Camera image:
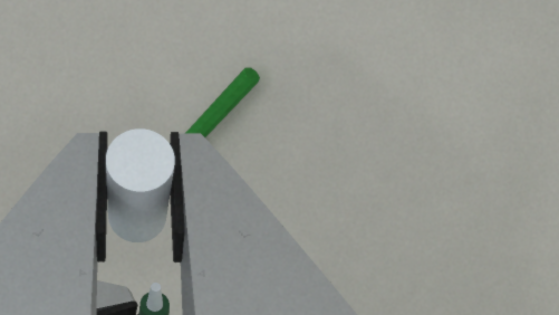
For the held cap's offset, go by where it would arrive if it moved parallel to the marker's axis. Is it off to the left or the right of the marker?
left
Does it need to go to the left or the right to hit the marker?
right
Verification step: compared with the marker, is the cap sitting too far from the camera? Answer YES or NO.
YES
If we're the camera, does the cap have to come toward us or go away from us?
toward us
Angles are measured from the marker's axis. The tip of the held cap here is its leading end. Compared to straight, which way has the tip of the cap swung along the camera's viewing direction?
Away from the camera
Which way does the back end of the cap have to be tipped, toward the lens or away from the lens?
Away from the lens
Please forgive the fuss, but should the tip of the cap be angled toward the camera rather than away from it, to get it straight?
Yes
